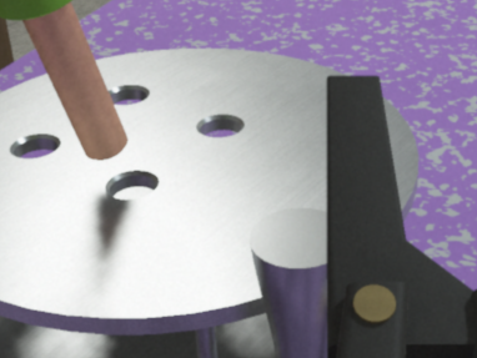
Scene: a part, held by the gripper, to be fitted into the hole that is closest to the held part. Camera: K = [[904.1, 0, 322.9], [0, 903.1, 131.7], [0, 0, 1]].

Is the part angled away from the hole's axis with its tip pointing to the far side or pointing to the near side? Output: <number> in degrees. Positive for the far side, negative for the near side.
6.5
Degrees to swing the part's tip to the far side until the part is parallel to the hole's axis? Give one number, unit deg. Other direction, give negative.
-6.5
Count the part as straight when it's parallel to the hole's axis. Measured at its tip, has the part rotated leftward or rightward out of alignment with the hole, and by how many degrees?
Rightward, 12.3°
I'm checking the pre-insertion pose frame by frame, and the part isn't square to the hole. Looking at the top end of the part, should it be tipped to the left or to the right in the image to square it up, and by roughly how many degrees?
To the right, about 12.3°
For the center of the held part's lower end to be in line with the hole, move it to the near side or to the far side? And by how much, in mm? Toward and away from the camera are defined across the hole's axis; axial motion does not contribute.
near side, 5.6 mm
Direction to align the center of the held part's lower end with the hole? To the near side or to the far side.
near side
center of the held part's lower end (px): (107, 148)
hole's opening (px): (132, 184)
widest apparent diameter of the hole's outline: 47 px
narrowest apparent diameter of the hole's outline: 24 px
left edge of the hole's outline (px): (109, 187)
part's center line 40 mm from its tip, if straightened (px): (88, 15)
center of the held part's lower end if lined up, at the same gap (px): (128, 155)
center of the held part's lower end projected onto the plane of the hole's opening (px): (111, 176)
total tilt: 13.9°
